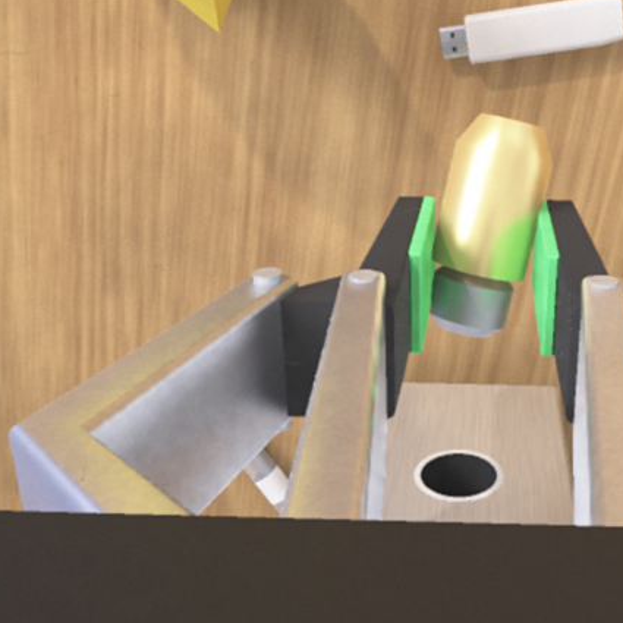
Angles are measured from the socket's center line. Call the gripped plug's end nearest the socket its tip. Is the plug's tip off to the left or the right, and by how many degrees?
The left, 12°

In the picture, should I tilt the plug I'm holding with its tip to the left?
No

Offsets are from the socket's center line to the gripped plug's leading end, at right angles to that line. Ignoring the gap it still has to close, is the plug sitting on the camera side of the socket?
Yes

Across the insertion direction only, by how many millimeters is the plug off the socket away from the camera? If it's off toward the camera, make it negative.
-1 mm

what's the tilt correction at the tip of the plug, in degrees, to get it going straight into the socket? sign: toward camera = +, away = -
-11°

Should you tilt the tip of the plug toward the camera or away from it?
away

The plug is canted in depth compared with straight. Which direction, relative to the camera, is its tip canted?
Toward the camera
